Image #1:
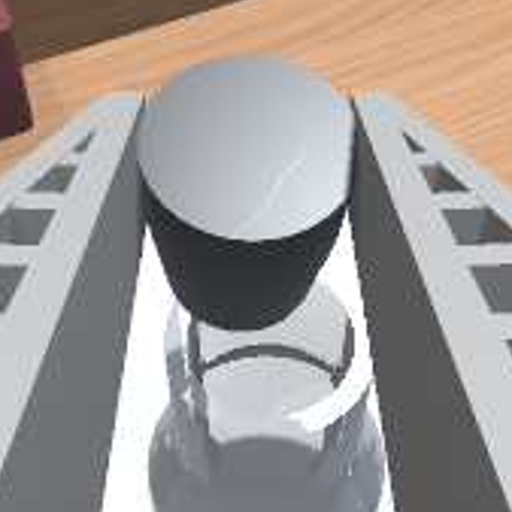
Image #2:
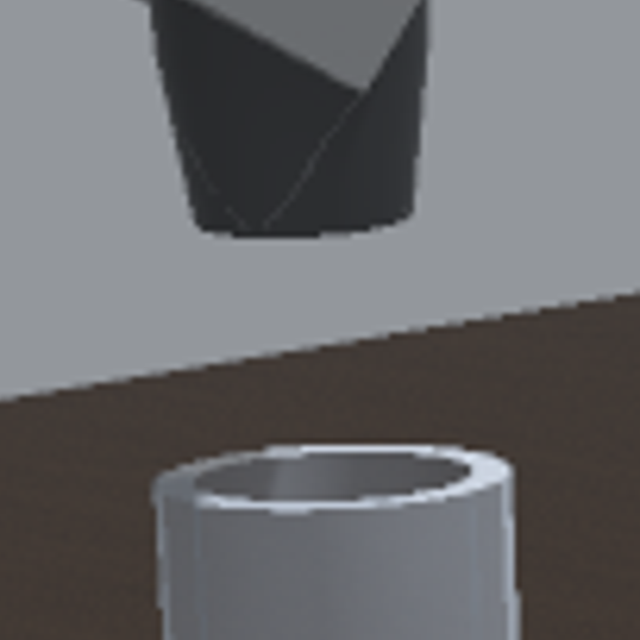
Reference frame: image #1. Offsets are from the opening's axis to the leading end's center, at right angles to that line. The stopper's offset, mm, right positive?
-3.9 mm

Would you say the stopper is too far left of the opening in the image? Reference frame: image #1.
Yes

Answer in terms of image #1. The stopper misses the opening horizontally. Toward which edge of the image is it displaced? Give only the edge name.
left

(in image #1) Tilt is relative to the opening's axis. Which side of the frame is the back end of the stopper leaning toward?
Right

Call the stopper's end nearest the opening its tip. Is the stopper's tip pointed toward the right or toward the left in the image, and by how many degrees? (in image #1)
Toward the left, 3°

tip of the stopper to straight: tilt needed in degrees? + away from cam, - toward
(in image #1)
-2°

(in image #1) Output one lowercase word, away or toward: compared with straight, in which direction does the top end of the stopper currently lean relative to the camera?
toward

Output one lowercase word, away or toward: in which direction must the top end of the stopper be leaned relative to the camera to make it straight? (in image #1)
away
